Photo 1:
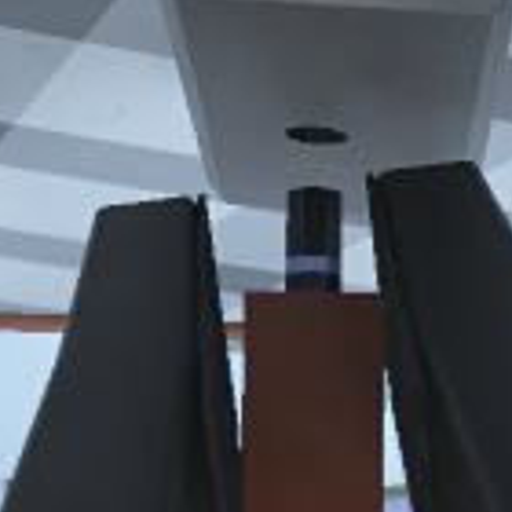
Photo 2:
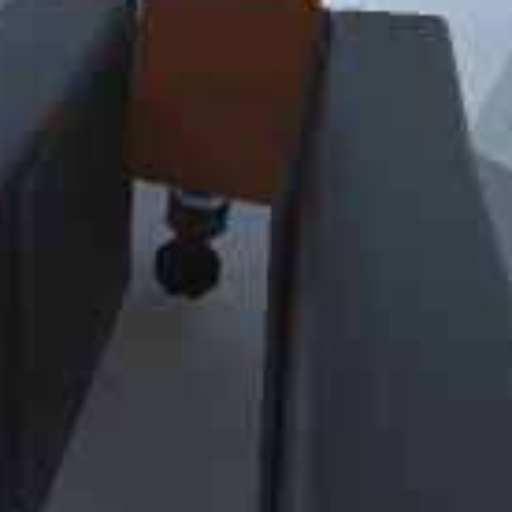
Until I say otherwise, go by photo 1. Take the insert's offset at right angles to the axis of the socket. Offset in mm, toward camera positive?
-2.1 mm
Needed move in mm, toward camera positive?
2.1 mm
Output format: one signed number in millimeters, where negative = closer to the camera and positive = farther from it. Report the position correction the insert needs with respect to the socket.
-2.1
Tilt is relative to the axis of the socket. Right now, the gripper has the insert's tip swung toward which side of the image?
Left
